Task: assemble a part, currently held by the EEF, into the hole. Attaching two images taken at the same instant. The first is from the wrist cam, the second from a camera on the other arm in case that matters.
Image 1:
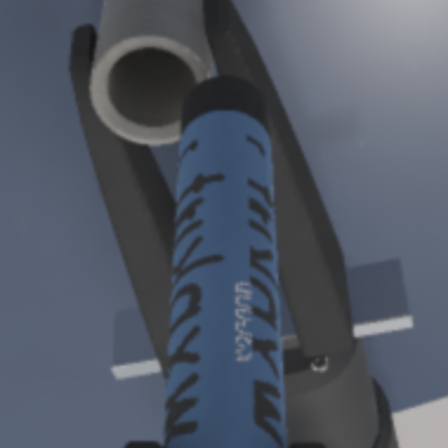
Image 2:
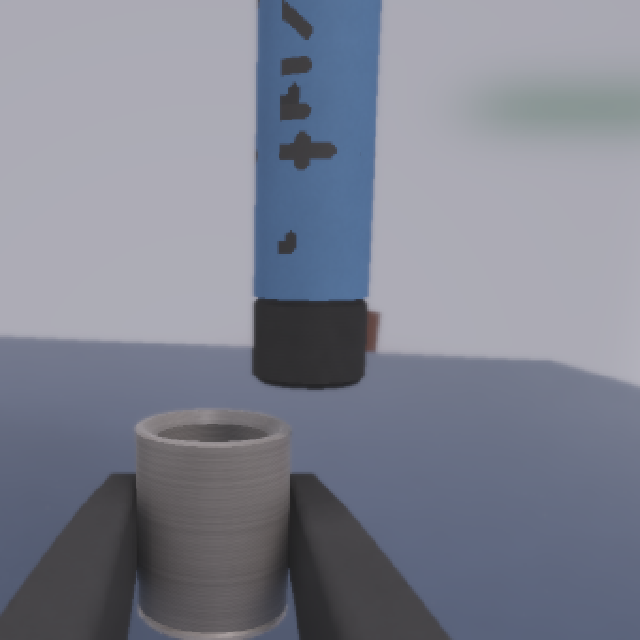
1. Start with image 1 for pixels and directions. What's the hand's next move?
Shift the part 15.1 mm left and 1.8 mm away from the camera. Then guide it straight in.
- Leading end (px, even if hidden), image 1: [225, 111]
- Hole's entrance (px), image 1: [151, 93]
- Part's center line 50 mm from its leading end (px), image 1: [225, 280]
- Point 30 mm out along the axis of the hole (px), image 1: [143, 182]
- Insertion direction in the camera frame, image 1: [0.01, -0.73, 0.68]
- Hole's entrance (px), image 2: [213, 424]
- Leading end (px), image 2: [308, 380]
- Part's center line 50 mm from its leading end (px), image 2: [318, 36]
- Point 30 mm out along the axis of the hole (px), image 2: [213, 236]
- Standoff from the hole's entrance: 7.9 mm
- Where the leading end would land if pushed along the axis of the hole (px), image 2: [306, 429]
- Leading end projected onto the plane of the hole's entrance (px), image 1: [225, 90]
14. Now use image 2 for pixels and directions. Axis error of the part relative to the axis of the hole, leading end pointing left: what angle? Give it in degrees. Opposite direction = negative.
0
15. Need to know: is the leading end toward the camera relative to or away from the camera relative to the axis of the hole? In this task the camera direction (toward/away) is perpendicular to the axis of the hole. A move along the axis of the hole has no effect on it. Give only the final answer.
Toward
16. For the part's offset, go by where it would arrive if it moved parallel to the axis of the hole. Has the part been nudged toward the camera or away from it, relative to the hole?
Toward it
